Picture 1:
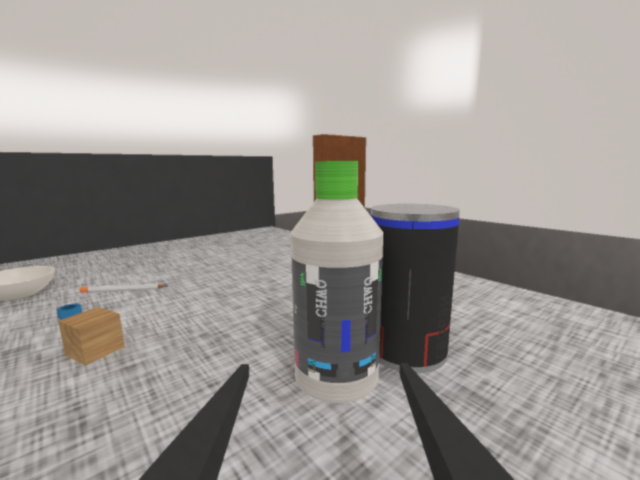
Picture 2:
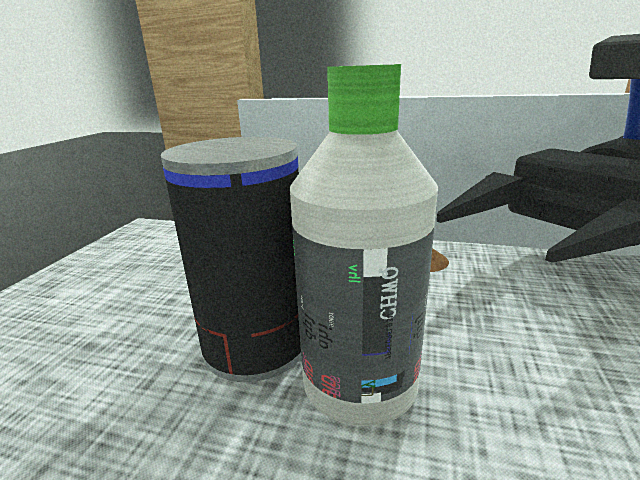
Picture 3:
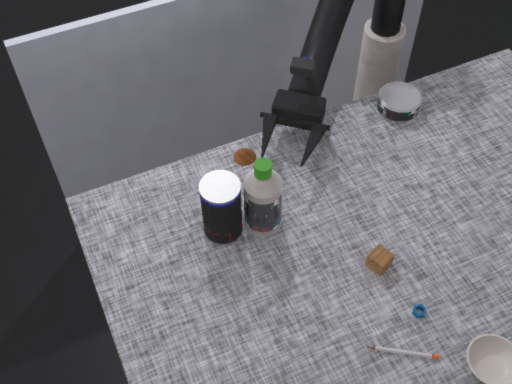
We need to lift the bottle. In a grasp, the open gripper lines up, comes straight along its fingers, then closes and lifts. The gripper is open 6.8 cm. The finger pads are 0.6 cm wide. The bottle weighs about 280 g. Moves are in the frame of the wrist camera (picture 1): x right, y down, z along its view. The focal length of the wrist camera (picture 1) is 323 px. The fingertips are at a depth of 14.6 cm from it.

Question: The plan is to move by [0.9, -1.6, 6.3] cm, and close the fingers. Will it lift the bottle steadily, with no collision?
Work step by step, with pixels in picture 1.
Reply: Open fingertips: [284, 306] and [389, 305]
Their height above the table: 6.6 cm
Way in: clear.
The fingers overlap it by 0.9 cm from their tips.
They meet a corner or a slope.
That's too steep for friction to hold.
Answer: No
